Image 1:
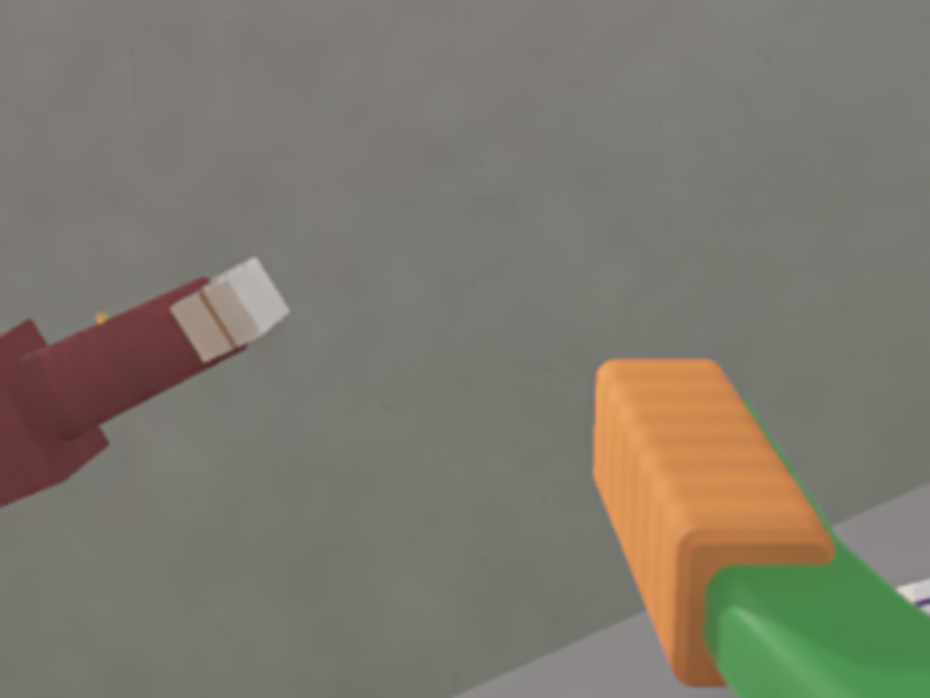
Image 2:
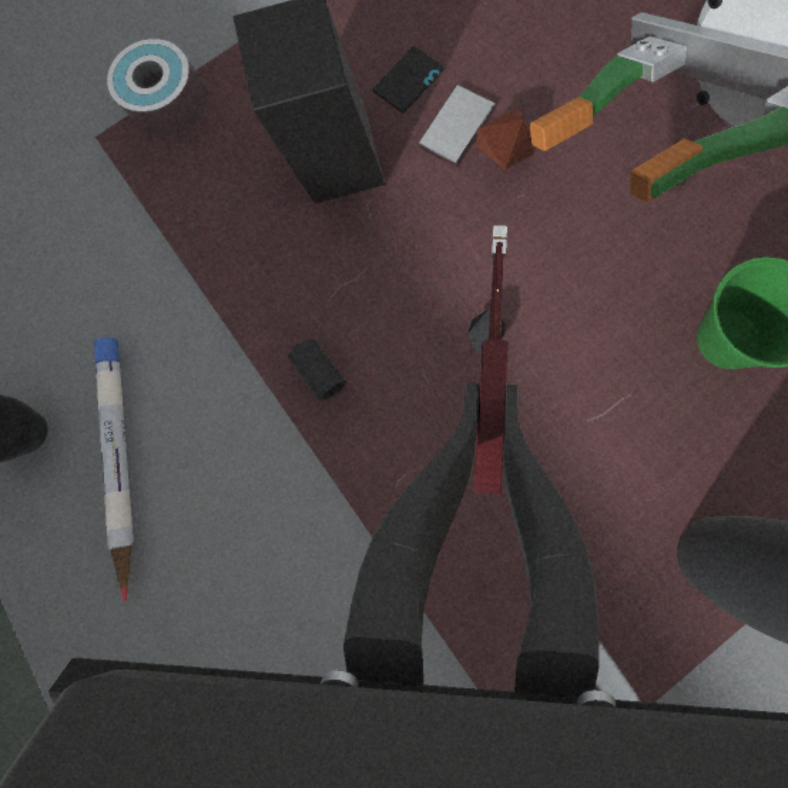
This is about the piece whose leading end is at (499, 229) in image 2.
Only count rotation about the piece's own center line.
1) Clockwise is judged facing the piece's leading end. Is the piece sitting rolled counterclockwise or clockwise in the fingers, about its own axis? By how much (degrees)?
counterclockwise, 4°
